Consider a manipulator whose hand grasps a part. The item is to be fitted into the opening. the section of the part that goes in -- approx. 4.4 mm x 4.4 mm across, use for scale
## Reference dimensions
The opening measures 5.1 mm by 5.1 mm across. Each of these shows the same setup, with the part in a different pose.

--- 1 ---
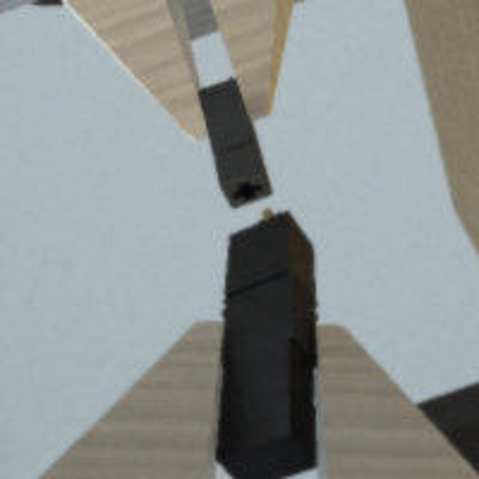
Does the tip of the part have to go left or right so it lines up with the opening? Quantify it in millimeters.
2.9 mm left

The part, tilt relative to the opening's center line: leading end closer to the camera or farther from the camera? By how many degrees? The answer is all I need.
16 deg farther

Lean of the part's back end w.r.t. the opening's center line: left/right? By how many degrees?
12 deg left

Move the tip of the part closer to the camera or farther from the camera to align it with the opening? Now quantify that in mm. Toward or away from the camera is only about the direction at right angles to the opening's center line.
2.0 mm farther
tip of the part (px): (272, 217)

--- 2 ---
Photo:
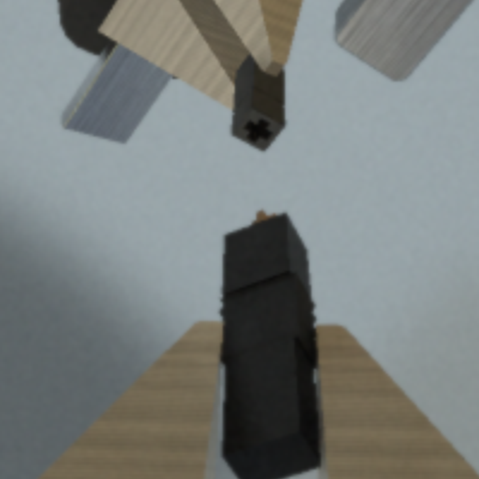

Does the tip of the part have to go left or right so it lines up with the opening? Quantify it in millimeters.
1.6 mm left

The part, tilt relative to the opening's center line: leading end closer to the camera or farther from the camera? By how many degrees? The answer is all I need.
1 deg farther

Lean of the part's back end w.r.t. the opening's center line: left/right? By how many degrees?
2 deg right

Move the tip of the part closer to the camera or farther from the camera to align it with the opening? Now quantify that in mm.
0.8 mm closer
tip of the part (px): (265, 219)

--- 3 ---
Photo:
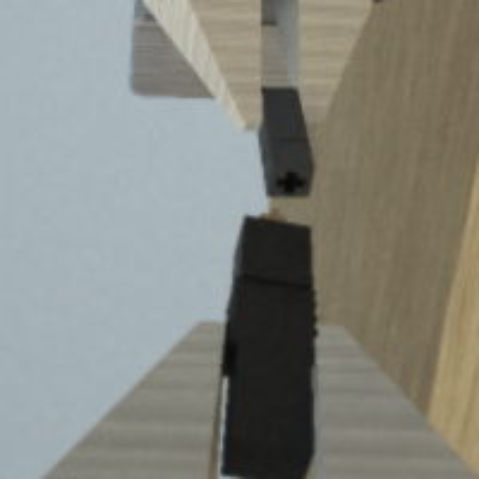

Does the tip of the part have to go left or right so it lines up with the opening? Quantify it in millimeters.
4.0 mm right

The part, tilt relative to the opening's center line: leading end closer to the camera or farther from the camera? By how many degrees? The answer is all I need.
6 deg farther

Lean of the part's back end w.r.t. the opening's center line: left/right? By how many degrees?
7 deg left

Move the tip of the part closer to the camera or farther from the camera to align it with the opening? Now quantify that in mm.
3.4 mm farther
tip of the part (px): (272, 217)
